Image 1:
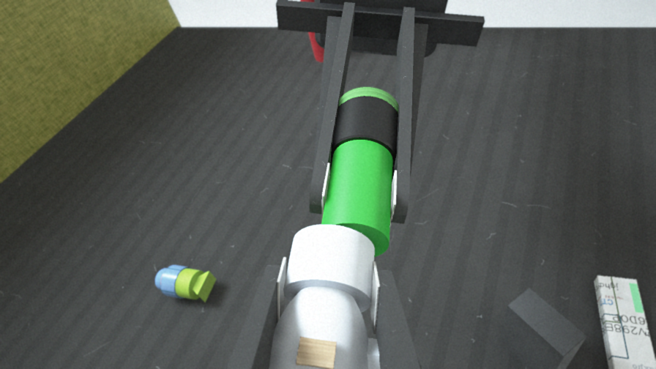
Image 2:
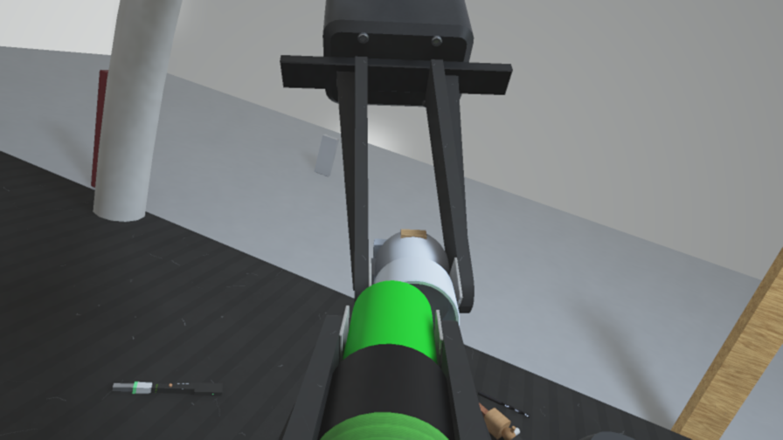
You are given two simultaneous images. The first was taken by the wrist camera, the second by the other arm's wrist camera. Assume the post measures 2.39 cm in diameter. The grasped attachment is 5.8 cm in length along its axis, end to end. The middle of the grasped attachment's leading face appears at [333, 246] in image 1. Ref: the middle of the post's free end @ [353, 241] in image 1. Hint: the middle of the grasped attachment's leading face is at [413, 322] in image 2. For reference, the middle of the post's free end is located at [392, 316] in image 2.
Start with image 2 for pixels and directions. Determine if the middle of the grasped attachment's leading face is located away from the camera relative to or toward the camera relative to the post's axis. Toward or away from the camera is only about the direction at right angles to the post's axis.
away
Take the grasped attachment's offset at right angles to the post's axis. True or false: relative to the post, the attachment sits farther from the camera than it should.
True
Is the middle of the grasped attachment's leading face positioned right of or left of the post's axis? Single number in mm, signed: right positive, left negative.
6.6
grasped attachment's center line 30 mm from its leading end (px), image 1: [321, 333]
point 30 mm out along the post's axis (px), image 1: [344, 329]
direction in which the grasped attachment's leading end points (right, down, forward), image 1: [0.13, -0.78, 0.61]
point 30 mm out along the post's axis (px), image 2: [393, 276]
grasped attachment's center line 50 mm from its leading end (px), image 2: [411, 260]
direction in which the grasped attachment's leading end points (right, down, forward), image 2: [-0.02, 0.30, -0.95]
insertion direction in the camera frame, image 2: [-0.02, 0.30, -0.95]
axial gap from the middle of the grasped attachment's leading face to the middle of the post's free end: 1.4 mm
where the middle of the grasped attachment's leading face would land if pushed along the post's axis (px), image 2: [413, 324]
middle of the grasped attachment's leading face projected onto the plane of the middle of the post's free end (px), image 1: [334, 242]
